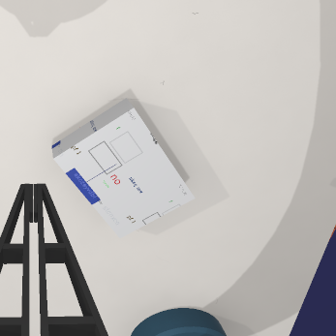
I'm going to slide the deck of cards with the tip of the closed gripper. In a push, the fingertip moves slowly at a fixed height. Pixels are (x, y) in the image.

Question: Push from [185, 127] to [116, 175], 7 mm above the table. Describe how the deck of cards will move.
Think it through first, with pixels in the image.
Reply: In the image, it goes mostly left.
The center of mass is at [123, 171].
The push's line passes through the center of mass.
Pushing left, through the center of mass, slides it with almost no turn.
Answer: It slides along with almost no turn.
